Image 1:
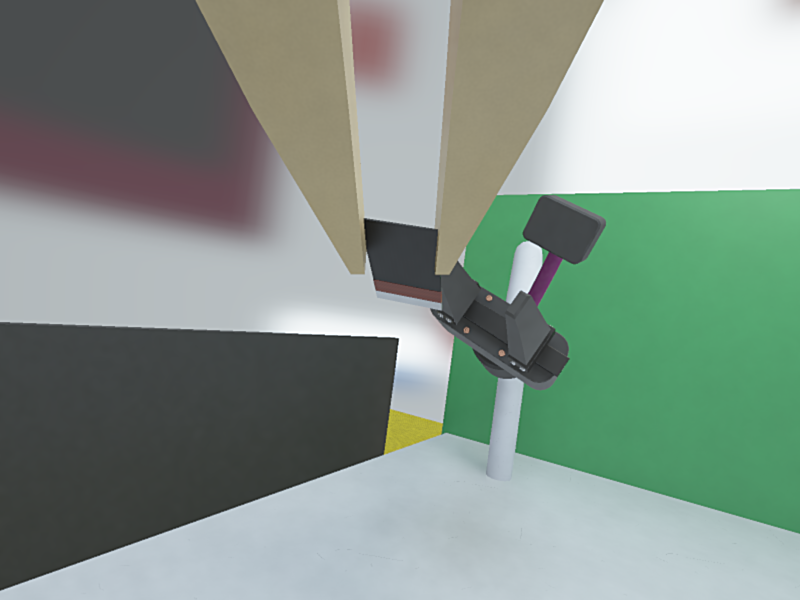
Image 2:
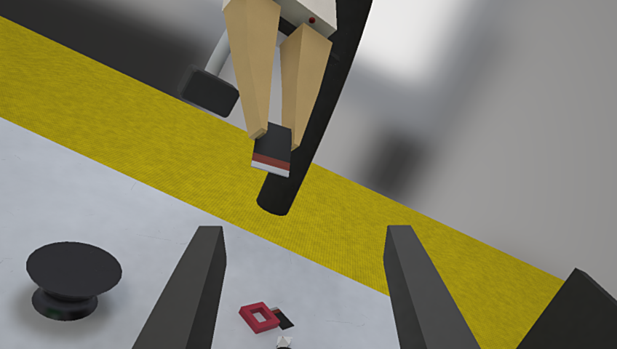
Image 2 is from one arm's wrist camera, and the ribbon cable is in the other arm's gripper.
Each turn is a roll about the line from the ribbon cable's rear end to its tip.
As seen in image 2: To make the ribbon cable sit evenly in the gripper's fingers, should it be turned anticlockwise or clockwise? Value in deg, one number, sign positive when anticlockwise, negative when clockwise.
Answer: -18
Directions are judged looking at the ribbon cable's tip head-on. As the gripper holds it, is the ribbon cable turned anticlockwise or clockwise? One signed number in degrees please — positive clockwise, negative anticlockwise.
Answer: -18
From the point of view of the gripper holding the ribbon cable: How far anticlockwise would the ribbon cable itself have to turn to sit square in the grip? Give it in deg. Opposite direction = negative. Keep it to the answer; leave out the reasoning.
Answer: 18
